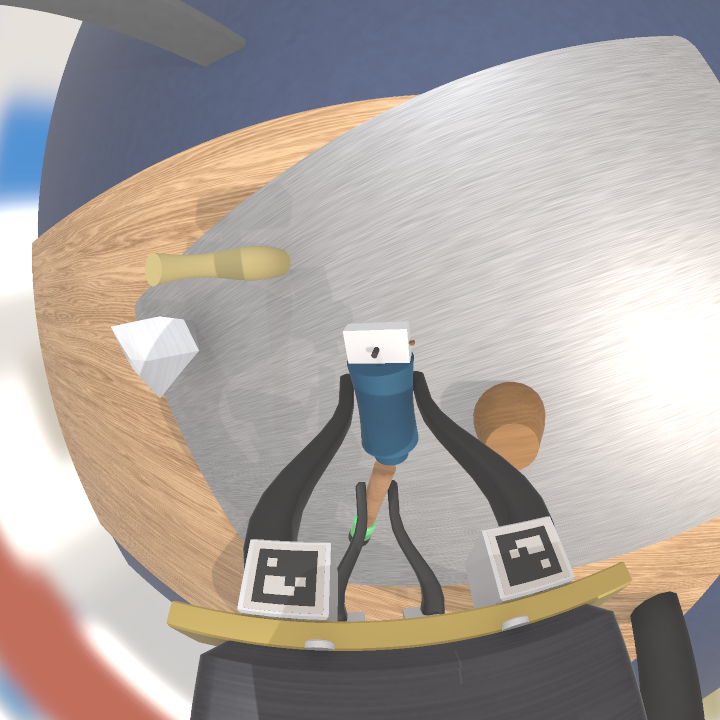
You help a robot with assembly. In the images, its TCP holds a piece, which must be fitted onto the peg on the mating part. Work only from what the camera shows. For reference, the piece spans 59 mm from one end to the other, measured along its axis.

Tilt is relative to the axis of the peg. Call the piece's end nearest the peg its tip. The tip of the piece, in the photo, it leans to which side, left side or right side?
right

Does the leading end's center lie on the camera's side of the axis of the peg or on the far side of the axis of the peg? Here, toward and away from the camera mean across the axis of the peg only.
Camera's side

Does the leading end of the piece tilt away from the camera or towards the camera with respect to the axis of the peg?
Towards

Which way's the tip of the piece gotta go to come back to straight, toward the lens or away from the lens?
Away

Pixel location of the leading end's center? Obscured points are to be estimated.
(391, 453)

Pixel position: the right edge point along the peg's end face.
(395, 470)

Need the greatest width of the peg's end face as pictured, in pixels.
22 px

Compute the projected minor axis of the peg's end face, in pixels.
17 px

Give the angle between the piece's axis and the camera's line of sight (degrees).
45°

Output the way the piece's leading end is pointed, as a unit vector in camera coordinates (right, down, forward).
[0.14, 0.88, 0.46]

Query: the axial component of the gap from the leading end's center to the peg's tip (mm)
11.6 mm

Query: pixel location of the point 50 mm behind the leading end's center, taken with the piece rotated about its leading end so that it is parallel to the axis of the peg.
(423, 359)

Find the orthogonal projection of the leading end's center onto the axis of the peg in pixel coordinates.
(390, 451)

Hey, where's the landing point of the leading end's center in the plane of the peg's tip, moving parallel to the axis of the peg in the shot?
(386, 469)

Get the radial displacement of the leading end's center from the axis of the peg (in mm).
1.3 mm
